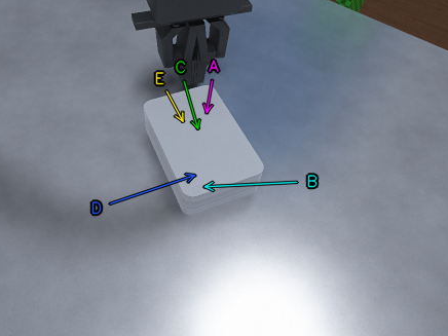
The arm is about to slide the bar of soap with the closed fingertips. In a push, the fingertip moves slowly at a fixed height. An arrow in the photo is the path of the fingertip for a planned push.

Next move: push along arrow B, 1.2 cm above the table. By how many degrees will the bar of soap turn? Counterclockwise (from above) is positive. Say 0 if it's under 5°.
-42
